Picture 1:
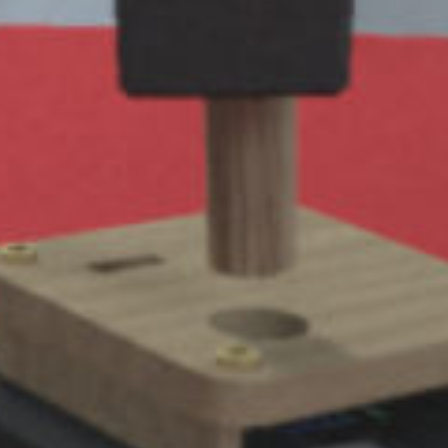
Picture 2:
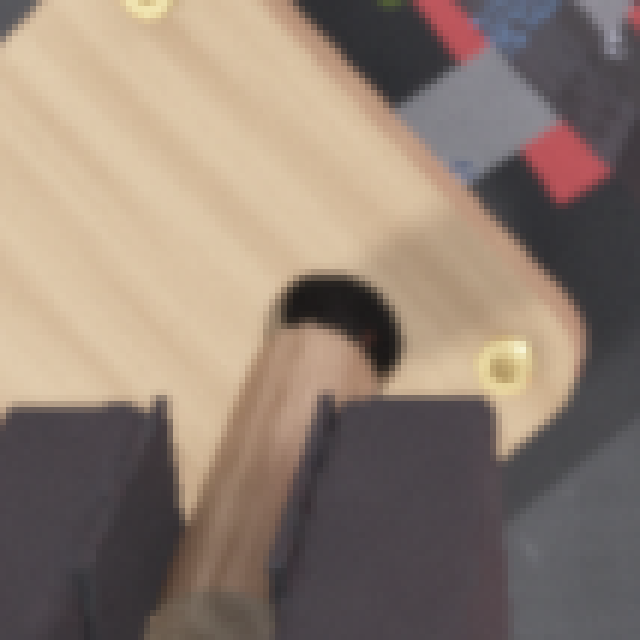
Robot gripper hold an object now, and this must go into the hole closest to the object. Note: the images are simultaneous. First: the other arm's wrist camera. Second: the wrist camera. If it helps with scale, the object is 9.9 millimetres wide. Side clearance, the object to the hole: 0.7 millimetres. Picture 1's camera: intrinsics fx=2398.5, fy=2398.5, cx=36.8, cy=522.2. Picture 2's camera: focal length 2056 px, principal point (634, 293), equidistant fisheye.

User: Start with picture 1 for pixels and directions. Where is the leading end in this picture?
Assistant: (252, 260)
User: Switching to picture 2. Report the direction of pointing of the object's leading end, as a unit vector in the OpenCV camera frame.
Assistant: [-0.01, -0.38, 0.93]
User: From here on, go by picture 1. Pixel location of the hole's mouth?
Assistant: (259, 323)
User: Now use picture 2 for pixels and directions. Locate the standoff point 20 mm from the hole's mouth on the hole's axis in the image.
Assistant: (263, 434)
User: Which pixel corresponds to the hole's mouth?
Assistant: (333, 339)
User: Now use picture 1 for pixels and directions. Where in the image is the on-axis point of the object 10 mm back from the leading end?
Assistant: (250, 174)
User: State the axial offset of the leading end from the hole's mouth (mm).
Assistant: 7.1
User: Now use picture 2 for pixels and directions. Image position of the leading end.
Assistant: (310, 386)
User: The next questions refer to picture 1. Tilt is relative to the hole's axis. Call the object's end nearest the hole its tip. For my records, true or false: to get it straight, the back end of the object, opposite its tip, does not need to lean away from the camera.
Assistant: False
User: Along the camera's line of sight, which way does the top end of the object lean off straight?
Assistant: Toward the camera
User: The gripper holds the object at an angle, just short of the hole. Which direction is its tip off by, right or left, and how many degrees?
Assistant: Right, 4 degrees
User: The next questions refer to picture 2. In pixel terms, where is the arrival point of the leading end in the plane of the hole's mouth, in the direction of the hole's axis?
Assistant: (333, 354)
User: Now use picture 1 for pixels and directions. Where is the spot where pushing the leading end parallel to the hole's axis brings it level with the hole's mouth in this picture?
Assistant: (247, 322)
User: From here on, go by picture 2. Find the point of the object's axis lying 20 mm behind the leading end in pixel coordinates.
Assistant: (270, 512)
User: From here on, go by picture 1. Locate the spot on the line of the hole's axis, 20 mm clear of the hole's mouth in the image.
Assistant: (271, 146)
